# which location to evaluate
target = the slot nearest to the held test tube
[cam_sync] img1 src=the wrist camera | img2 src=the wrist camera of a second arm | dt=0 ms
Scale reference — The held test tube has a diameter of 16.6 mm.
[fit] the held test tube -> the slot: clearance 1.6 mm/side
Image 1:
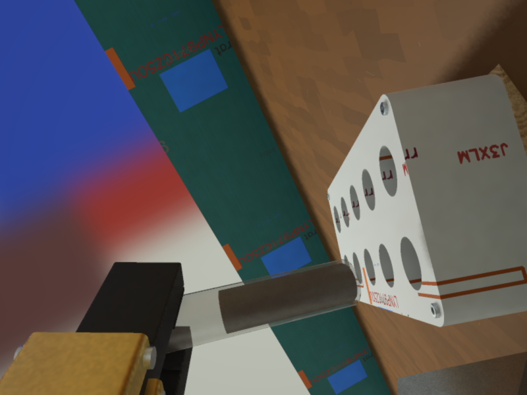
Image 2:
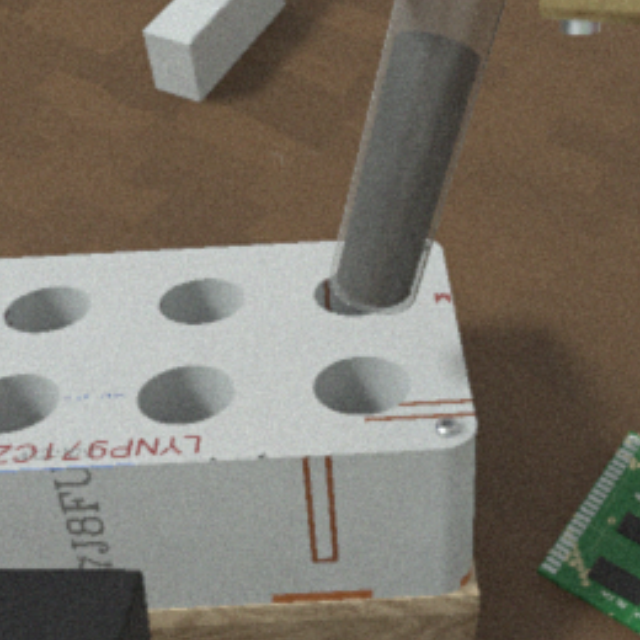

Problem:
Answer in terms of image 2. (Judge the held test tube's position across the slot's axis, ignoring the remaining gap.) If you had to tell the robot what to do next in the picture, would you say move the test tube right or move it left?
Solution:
I'd say move it left.
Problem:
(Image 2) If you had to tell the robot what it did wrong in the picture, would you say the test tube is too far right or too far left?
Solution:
I'd say it's too far right.
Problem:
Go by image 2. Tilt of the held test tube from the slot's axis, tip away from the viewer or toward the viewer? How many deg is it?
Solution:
away, 1.8°
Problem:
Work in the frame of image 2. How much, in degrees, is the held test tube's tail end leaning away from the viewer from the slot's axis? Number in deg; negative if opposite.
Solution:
-1.8
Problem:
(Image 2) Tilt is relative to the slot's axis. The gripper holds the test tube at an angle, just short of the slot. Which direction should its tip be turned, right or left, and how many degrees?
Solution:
Right, 14.9 degrees
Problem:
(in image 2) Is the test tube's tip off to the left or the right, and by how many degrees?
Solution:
The left, 14.9°
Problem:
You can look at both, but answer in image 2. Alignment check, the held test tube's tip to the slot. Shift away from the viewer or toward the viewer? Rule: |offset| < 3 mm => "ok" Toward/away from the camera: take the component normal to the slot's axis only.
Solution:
ok
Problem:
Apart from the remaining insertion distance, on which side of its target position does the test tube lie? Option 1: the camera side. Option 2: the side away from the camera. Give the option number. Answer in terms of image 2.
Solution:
1
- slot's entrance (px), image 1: (410, 263)
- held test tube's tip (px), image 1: (350, 281)
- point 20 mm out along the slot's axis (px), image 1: (356, 273)
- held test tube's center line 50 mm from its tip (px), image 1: (213, 314)
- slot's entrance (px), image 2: (362, 384)
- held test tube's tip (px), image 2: (371, 291)
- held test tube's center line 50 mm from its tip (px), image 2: (442, 29)
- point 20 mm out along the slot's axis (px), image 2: (358, 299)
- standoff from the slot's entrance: 23.1 mm
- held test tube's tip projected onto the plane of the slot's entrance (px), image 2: (375, 391)
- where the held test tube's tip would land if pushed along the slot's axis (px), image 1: (414, 269)
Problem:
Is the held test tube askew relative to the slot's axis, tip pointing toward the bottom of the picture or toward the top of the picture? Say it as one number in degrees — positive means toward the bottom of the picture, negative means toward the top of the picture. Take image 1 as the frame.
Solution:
-2.4
